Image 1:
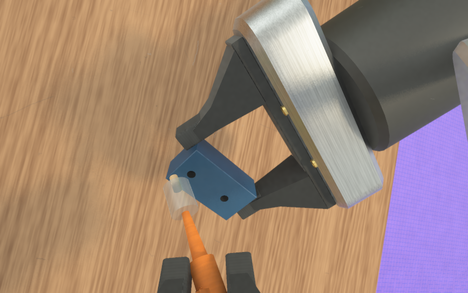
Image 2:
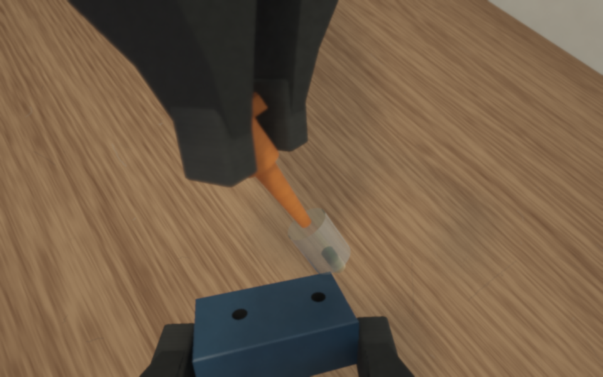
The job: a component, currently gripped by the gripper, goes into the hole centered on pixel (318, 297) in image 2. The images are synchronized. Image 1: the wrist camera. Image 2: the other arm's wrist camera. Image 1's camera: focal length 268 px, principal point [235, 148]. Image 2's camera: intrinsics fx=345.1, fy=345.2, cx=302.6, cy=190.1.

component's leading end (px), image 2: [339, 268]

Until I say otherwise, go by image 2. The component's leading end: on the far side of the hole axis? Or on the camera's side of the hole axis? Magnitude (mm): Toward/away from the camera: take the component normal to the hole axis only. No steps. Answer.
far side, 5.2 mm
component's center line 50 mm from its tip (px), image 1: [208, 282]

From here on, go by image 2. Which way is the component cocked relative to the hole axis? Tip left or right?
right

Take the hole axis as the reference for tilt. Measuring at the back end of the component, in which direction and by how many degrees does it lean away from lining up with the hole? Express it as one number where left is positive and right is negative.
+27.9°

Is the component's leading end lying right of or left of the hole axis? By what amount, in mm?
right, 6.7 mm
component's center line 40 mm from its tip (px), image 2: [265, 168]
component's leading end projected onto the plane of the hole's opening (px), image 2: [340, 285]
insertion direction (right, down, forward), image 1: [-0.05, -0.51, 0.86]
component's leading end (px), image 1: [173, 176]
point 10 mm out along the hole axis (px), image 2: [317, 269]
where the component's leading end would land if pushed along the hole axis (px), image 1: [175, 169]

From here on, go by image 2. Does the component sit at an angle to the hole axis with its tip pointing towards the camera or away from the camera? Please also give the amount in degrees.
away, 10.1 deg
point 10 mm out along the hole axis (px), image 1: [189, 186]
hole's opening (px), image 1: [191, 174]

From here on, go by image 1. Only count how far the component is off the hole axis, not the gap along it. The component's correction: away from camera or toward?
Away from the camera.

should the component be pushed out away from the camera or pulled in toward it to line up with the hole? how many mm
pushed out away from the camera, 1.6 mm
